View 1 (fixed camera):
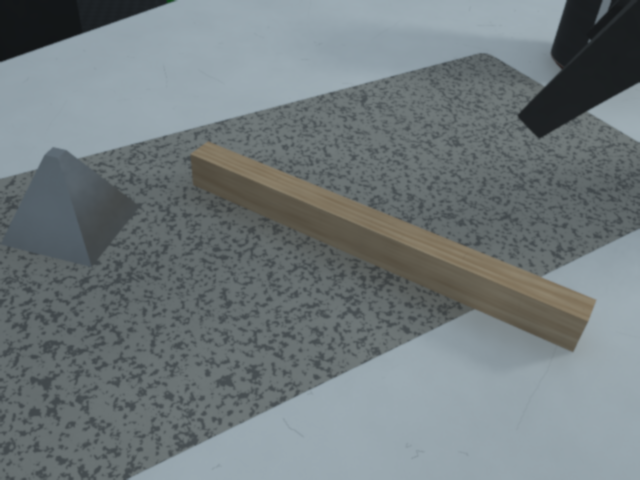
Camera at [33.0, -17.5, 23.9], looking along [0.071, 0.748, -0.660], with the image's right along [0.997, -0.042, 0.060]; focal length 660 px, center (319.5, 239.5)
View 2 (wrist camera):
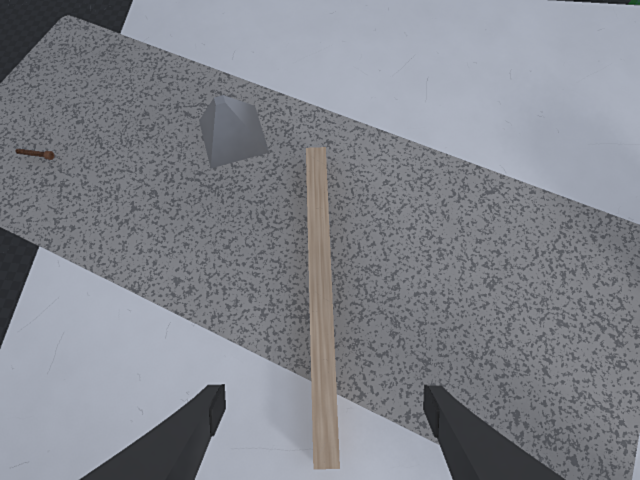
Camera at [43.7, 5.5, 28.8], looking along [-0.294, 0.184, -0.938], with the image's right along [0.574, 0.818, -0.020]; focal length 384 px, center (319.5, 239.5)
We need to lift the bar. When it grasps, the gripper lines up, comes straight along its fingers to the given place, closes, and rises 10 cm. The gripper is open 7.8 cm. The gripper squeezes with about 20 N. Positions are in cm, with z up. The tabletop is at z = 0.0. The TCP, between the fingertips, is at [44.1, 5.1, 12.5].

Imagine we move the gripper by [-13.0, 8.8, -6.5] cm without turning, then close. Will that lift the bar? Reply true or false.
false
